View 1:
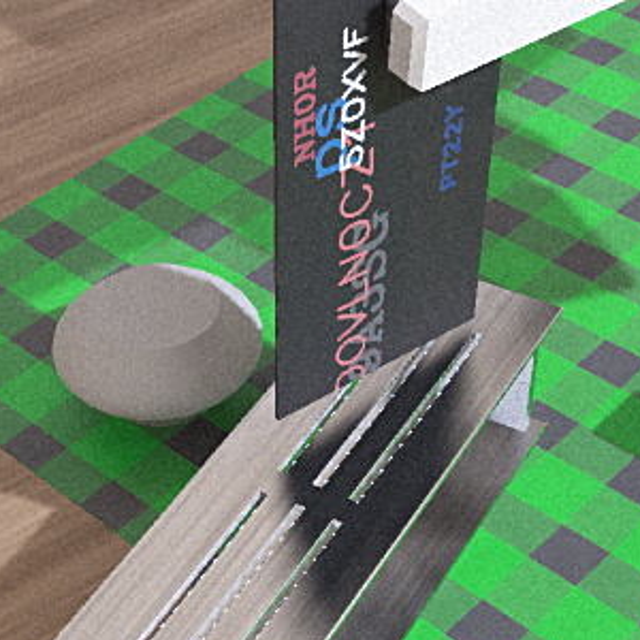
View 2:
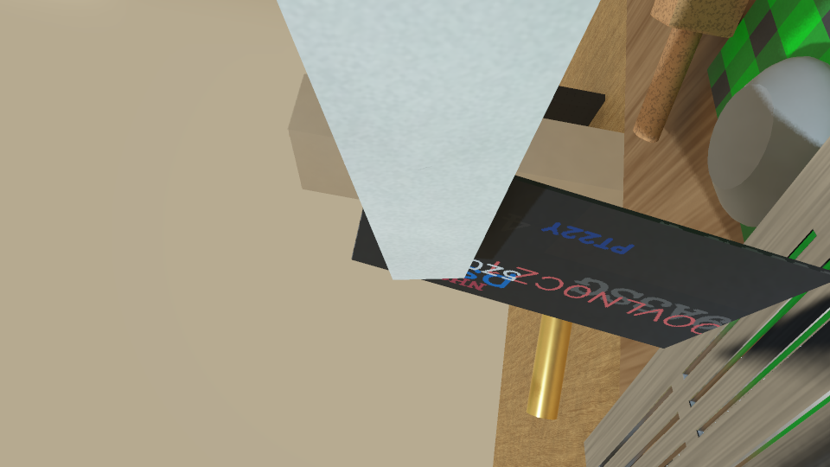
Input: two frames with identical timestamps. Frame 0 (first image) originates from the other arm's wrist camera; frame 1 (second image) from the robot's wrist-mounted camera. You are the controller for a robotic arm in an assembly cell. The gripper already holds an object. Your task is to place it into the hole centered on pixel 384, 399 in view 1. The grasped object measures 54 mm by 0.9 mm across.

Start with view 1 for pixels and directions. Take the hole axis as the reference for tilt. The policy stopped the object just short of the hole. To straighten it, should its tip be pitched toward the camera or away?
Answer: Its tip should be pitched away from the camera.

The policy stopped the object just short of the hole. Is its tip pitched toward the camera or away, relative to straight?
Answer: Its tip is pitched toward the camera.

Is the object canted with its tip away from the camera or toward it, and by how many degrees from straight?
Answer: Tip toward the camera, 6.5°

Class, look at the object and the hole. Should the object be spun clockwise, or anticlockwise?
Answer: anticlockwise

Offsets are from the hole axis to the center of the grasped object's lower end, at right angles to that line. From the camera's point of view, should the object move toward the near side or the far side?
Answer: Toward the near side.

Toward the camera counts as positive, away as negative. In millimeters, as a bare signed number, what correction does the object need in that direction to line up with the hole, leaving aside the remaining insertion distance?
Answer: 4.9

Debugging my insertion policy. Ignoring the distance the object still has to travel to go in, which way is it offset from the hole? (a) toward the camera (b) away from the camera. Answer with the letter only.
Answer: b

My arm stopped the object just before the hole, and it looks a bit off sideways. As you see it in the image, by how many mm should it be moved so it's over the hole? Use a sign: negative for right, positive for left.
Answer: -1.3 mm

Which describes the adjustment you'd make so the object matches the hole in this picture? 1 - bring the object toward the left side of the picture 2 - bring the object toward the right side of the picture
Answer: 2

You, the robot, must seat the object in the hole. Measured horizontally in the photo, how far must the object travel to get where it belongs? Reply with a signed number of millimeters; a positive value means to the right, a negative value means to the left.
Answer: +1.3 mm
